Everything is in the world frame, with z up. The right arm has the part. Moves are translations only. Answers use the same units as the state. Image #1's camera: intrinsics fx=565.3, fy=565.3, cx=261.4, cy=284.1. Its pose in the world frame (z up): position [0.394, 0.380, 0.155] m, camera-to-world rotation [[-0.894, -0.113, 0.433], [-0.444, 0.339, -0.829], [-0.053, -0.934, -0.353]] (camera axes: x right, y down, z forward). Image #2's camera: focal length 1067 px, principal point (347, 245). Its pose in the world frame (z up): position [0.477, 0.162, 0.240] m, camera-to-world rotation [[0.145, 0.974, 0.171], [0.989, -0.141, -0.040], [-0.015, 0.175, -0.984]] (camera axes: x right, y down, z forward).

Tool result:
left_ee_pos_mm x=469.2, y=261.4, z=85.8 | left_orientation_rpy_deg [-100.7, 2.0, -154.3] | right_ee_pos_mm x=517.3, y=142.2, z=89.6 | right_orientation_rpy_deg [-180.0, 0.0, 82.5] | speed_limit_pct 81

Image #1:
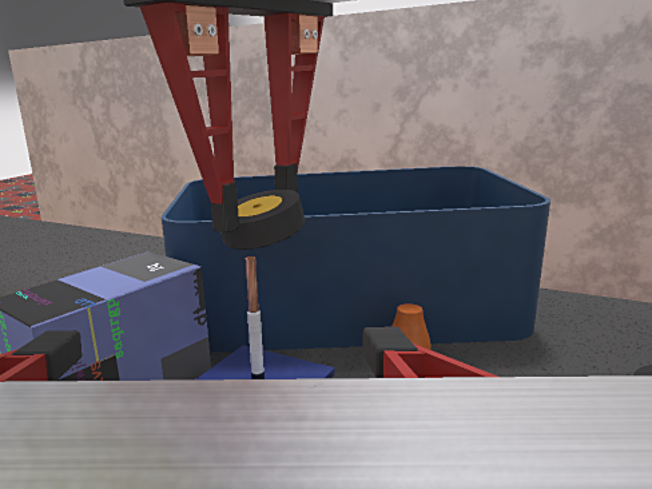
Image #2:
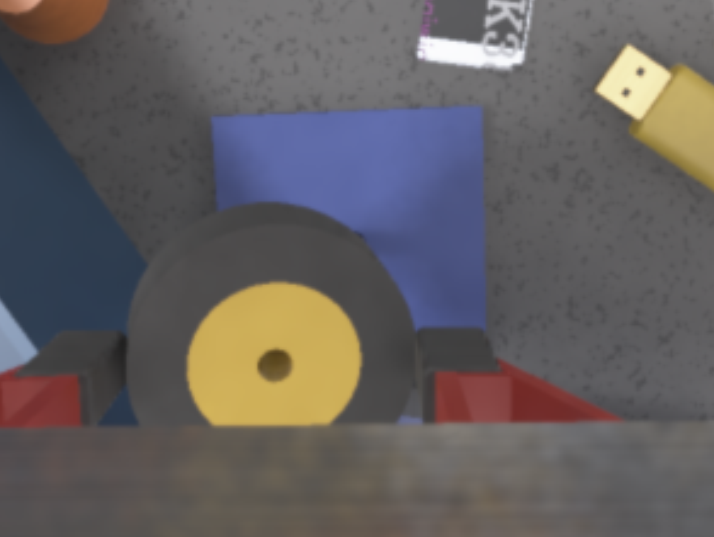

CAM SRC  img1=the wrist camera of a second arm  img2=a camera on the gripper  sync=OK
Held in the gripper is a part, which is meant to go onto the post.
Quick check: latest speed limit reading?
81%
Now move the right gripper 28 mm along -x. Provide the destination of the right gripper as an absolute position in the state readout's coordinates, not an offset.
x=489.3, y=142.2, z=89.6
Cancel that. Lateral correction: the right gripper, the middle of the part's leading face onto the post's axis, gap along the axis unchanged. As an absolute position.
x=519.3, y=154.5, z=89.6
